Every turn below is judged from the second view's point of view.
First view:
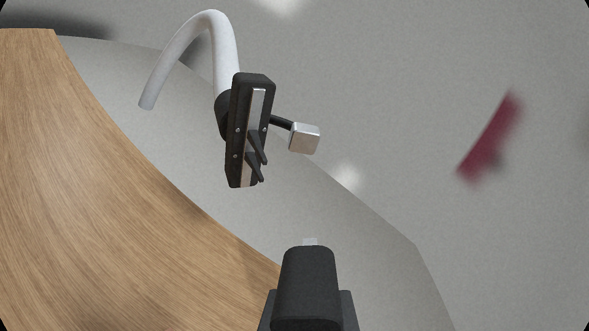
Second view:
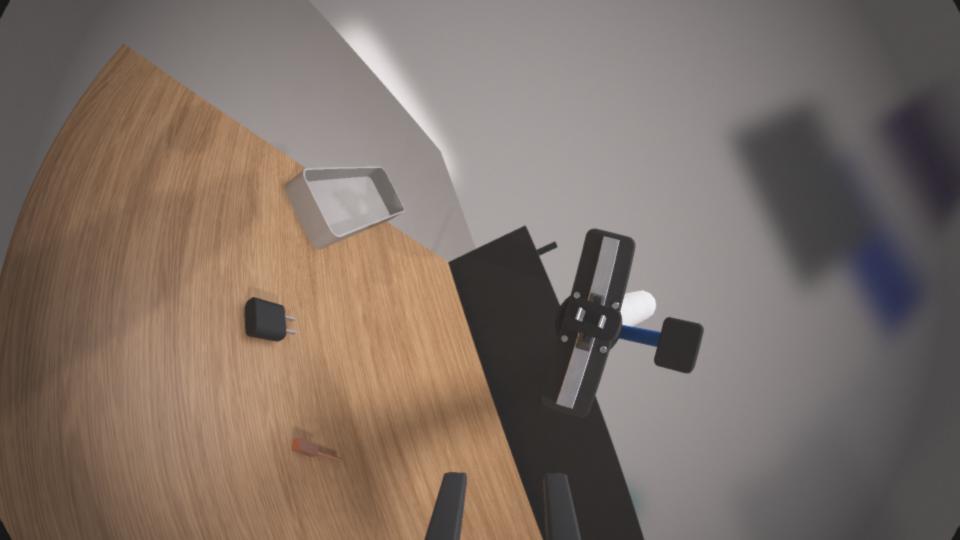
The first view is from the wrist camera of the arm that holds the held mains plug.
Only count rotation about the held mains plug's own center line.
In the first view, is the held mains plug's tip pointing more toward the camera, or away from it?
away
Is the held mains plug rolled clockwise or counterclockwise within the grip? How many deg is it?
clockwise, 3.5°
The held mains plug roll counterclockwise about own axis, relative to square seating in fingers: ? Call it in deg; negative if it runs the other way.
-3.5
